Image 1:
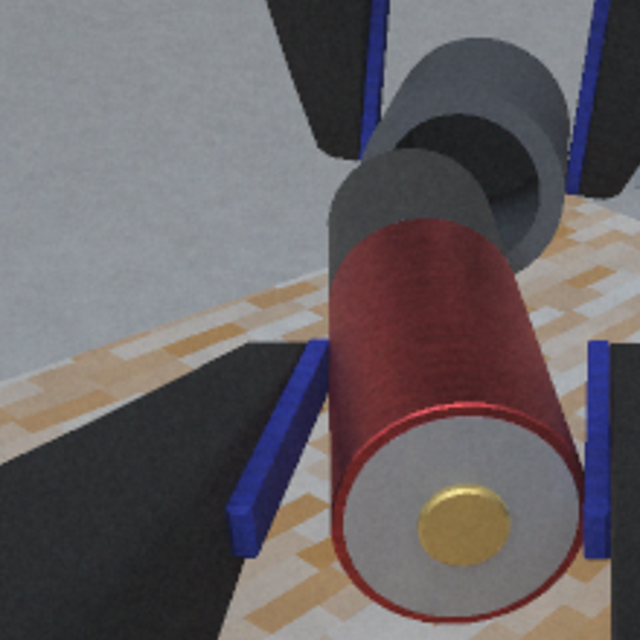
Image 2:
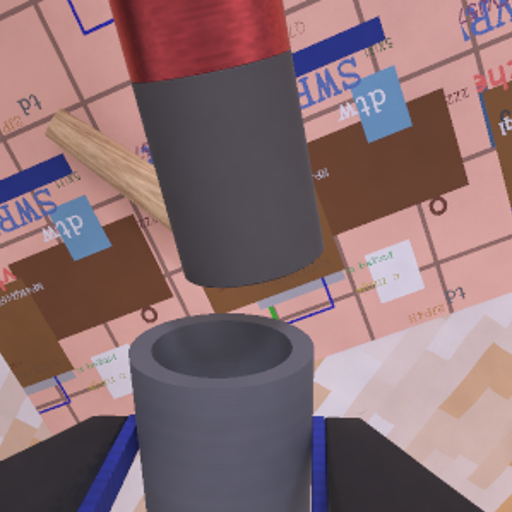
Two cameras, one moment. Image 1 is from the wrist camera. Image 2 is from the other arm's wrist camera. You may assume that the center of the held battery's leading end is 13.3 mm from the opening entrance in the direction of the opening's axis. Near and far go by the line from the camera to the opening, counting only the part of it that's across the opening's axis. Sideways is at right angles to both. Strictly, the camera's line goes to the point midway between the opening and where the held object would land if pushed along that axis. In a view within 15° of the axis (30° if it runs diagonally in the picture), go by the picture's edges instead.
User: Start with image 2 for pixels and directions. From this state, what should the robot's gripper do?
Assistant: Swing the held battery's back end 11° right, pivoting on its tip. Shift the held battery 5.2 mm left and 0.8 mm towards the camera. Then guide it straight in.

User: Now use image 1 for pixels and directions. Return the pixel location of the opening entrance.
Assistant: (461, 191)

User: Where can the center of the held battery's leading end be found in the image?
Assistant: (410, 227)

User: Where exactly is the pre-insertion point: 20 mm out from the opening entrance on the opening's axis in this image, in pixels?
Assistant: (445, 242)

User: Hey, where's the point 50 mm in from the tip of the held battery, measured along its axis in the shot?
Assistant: (442, 406)

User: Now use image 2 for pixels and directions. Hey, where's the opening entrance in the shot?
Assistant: (222, 347)

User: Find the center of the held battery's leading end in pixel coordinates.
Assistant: (254, 261)

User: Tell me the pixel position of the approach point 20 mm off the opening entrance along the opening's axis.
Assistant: (216, 217)

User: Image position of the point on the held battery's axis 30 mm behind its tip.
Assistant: (204, 34)

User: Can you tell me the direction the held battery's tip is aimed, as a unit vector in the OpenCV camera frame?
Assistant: [0.17, 0.84, 0.52]

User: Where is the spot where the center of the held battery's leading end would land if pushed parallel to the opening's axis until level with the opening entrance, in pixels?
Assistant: (256, 344)

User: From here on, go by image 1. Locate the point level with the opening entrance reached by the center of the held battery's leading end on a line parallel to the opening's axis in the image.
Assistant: (423, 194)
